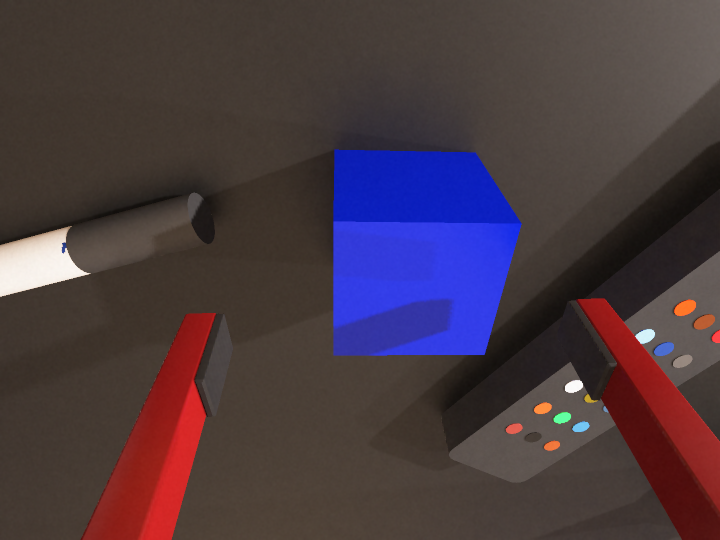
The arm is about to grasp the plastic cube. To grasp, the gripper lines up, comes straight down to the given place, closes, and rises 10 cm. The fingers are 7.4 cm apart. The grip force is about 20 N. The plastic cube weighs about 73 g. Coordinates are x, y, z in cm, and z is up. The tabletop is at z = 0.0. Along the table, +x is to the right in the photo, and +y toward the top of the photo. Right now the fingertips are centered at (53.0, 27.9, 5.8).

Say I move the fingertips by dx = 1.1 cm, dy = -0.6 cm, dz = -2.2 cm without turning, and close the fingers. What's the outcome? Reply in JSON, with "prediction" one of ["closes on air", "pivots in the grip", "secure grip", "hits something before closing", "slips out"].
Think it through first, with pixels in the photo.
Open fingertips: (289, 287) and (561, 278)
Their height above the table: 3.6 cm
Way in: clear.
The fingers overlap it by 0.7 cm from their tips.
Width at the pads: 4.2 cm
Once gripped, the pads press on it head-on.
Weight: about 73 g
Center of mass: (407, 249), 0.2 cm horizontally from the middle of where it's gripped
The pads can hold that.
Answer: {"prediction": "secure grip"}
